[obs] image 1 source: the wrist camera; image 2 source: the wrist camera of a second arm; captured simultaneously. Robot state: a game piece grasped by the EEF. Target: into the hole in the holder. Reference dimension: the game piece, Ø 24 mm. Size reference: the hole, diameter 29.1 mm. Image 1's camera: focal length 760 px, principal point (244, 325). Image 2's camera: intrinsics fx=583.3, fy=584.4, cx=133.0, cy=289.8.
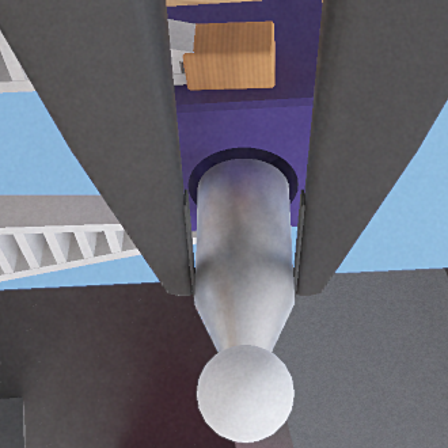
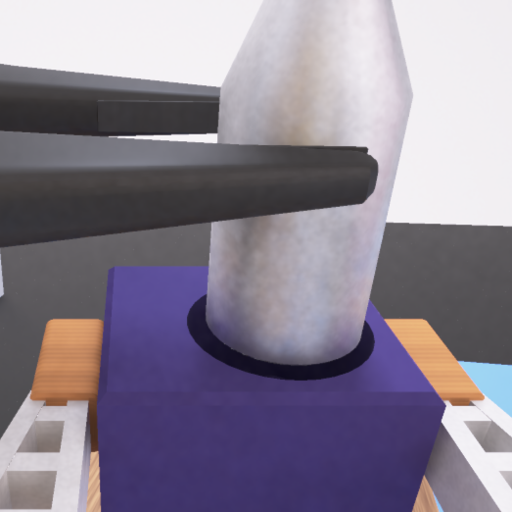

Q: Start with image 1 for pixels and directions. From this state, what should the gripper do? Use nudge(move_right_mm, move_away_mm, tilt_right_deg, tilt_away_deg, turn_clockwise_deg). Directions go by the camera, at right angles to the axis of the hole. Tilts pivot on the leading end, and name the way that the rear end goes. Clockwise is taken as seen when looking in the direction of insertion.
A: nudge(0.0, -0.5, 0, 0, 0)
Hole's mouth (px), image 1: (243, 187)
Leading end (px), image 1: (243, 189)
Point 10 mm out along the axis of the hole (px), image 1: (243, 216)
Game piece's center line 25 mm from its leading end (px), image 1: (244, 265)
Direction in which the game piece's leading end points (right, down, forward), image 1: [-0.01, -0.85, 0.53]
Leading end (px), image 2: (281, 322)
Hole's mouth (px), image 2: (278, 324)
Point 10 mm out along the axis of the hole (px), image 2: (285, 268)
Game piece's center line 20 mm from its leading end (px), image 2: (297, 203)
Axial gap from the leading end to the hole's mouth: 0 mm
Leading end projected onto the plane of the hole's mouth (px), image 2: (280, 324)
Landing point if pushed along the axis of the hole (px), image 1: (243, 188)
